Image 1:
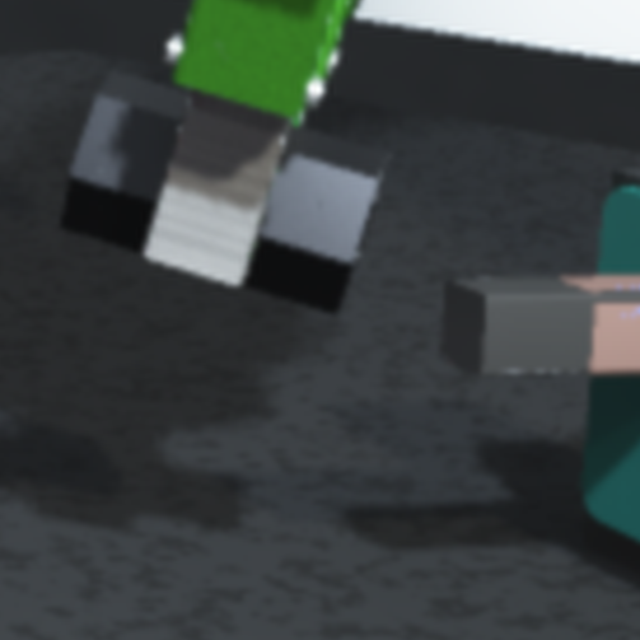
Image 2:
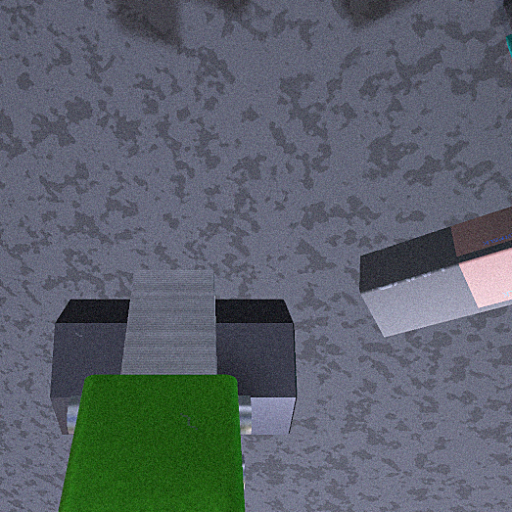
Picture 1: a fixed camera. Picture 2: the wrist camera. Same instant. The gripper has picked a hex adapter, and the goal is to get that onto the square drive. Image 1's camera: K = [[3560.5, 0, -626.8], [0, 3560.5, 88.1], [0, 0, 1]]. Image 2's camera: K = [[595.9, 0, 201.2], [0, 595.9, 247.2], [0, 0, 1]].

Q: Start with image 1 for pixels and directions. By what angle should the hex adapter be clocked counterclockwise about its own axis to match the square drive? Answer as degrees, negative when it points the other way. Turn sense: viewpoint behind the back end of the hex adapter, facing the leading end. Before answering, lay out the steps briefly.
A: Across its leading end, its midline runs from (343, 301) to (385, 167)
Matched to the square drive, that would run from (341, 305) to (387, 164)
So it's rolled about 13° clockwise
Answer: 13
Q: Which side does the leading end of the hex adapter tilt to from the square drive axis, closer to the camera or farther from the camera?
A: closer
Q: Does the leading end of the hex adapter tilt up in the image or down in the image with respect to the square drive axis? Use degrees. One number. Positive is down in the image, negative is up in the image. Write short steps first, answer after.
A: Leading end at (364, 235)
30 mm back along its center line: (169, 174)
If it were straight, that would be at (179, 238)
The difference has a component of 65.8 px up in the image
At about 6.63 px/mm, that's 65.8 / 6.63 = 9.9 mm
Its back end leans asin(9.9 / 30) = 19° that way, so its leading end points down in the image
Answer: 19
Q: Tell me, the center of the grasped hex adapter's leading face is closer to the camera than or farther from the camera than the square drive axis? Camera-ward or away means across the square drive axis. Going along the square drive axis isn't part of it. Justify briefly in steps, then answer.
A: Image 1: leading end at (364, 235), square drive at (463, 327)
Image 2: leading end at (287, 364), square drive at (372, 295)
Let g be the gap along the axis, d the offset away from image 1's camera, and s the offset downward in image 1
s ≈ -14.3 mm
In image 1 it looks 13.6 mm out along the axis: 0.87 g + 0.49 d + 0.01 s = 13.6
In image 2 it looks 8.2 mm across the axis (down is positive): -0.92 d - 0.4 s = 8.2
Solving: g = 17.3 mm, d = -2.7 mm
Answer: closer
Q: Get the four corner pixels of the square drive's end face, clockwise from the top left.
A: (445, 278), (487, 295), (481, 378), (439, 359)
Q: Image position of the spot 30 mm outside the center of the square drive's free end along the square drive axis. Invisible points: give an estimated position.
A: (281, 332)
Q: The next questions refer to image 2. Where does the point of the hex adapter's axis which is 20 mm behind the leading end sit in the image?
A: (184, 364)
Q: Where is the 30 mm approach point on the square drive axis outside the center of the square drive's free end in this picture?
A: (244, 333)
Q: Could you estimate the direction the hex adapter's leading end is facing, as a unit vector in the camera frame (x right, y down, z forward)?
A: [1.00, 0.00, 0.00]
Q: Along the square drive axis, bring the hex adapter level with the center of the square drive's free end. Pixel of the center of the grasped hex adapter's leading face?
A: (371, 343)
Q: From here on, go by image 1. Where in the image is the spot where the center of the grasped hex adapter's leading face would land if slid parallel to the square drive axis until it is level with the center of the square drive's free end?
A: (468, 233)
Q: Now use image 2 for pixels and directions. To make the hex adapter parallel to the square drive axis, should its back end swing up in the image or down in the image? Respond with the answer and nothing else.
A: down
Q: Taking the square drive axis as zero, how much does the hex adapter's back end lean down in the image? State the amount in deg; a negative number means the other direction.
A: -15
